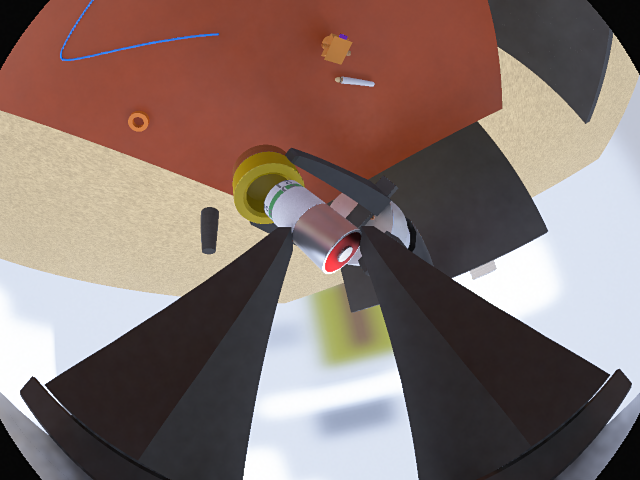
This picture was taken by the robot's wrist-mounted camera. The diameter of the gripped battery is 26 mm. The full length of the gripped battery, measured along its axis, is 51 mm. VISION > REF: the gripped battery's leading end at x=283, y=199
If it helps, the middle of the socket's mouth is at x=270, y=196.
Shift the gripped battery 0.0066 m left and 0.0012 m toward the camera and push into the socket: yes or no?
No. Tilt the gripped battery's rear end 20 degrees left and 5 degrees toward the camera, pivoting on its tip. Then make that move, and slide it straight in.

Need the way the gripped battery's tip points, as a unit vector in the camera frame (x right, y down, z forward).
[-0.64, -0.60, 0.48]

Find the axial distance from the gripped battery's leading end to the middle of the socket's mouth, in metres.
0.0060 m

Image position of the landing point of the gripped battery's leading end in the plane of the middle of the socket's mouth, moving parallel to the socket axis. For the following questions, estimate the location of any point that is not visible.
x=281, y=194

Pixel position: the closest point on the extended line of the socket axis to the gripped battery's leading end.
x=272, y=202

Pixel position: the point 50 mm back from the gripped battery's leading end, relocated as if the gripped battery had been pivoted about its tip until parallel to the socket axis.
x=309, y=266
